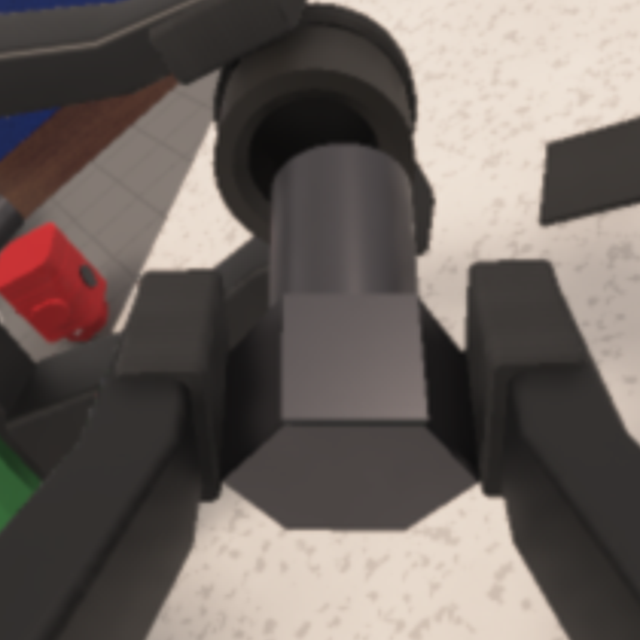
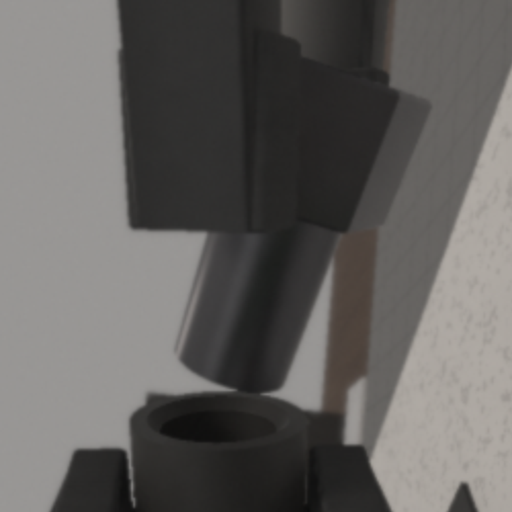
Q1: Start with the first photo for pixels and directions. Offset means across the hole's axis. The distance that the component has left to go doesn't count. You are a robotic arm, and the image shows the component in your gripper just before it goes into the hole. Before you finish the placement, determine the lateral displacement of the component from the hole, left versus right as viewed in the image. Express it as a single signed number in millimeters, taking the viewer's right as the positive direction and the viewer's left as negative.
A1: +4 mm
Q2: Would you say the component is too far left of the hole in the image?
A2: No
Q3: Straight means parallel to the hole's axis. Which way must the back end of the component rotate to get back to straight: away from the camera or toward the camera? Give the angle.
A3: Toward the camera, 19°
